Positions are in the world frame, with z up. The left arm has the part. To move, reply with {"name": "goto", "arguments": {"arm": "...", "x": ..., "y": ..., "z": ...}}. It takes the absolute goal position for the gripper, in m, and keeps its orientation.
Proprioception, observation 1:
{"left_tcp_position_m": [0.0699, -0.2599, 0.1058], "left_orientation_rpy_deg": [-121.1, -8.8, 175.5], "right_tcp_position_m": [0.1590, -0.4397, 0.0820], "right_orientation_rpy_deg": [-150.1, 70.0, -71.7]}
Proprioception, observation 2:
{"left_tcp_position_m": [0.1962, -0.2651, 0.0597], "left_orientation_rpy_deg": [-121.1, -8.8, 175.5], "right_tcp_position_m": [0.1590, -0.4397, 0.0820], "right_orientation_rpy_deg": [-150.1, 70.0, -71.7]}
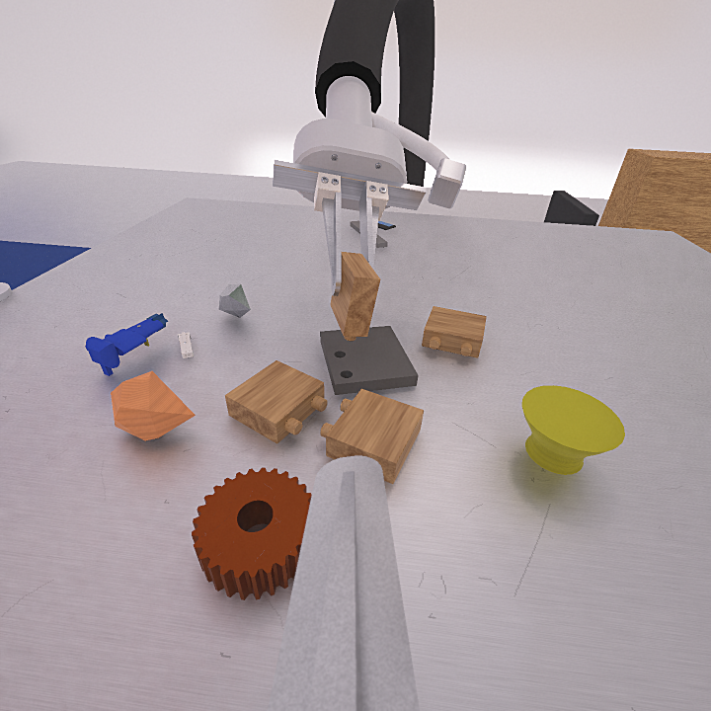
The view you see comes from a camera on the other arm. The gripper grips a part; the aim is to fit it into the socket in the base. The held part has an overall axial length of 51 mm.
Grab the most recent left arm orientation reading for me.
[-121.1, -8.8, 175.5]
